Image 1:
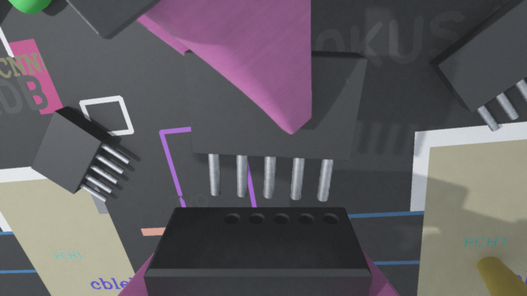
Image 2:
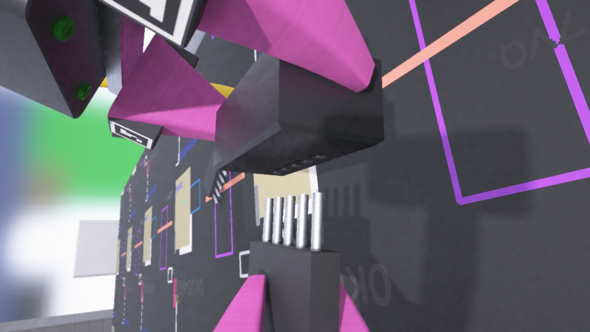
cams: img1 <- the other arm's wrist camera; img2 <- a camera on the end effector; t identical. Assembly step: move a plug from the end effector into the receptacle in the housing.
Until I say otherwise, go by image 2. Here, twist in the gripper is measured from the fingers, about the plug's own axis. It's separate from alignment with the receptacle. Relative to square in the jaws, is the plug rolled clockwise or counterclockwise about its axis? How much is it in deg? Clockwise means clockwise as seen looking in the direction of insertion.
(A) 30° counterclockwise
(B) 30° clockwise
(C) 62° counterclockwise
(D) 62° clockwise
B
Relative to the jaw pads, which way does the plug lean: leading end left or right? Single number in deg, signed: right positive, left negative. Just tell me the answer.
+2
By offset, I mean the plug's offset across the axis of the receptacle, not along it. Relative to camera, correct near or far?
Far
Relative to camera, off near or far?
Near
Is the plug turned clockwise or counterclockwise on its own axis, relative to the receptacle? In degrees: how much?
Clockwise, 3°
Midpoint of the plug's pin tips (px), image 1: (268, 195)
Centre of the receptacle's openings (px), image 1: (281, 218)
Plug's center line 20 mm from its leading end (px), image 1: (271, 134)
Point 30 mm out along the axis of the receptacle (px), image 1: (283, 132)
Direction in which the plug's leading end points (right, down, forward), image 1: [-0.03, 0.89, 0.45]
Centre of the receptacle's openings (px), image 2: (292, 165)
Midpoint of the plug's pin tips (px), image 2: (290, 196)
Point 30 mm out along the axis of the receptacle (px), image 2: (291, 257)
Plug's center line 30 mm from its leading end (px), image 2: (286, 294)
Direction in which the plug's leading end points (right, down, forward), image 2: [0.04, -0.99, 0.17]
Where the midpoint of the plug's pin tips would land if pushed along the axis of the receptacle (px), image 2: (291, 163)
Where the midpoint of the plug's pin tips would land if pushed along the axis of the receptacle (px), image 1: (268, 223)
